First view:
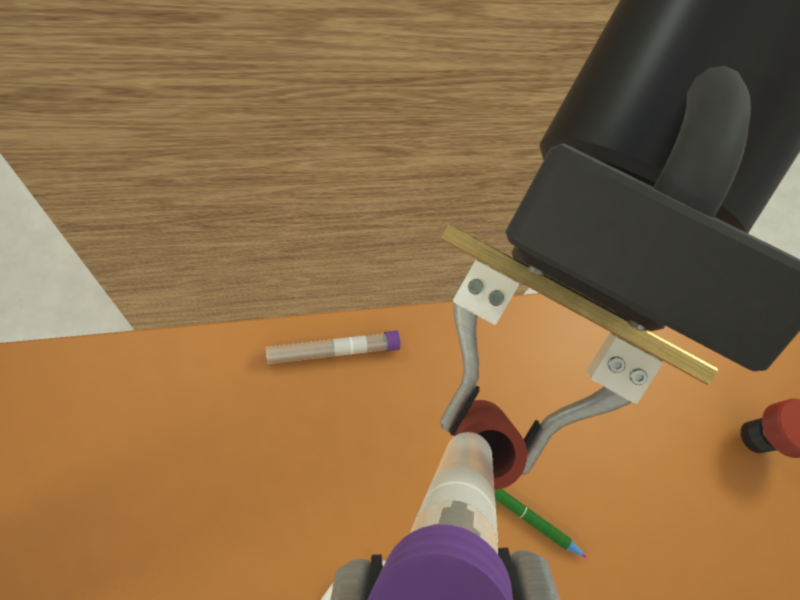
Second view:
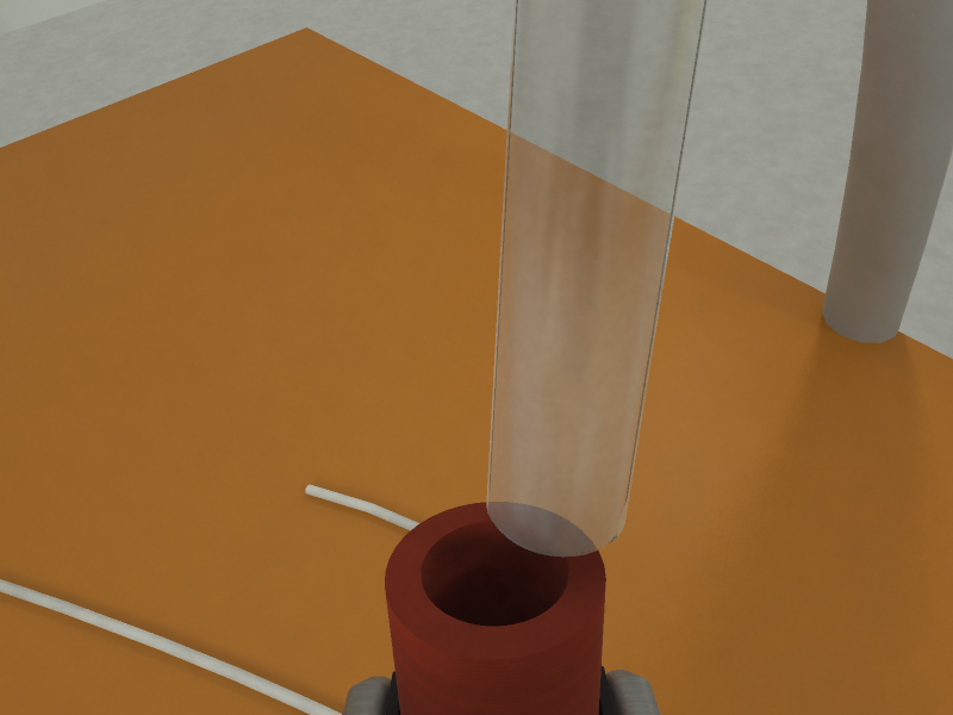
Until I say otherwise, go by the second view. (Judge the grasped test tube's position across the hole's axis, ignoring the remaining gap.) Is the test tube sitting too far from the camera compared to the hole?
Yes
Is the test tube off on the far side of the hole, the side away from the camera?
Yes
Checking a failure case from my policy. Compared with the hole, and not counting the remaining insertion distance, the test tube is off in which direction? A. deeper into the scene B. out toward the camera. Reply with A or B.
A
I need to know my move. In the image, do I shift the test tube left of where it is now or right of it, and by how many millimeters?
Left of it, 6.3 mm
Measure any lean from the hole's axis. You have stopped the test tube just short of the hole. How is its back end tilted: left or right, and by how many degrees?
Right, 4°
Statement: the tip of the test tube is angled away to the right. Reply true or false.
false
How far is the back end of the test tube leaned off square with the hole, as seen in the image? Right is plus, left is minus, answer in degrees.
4°
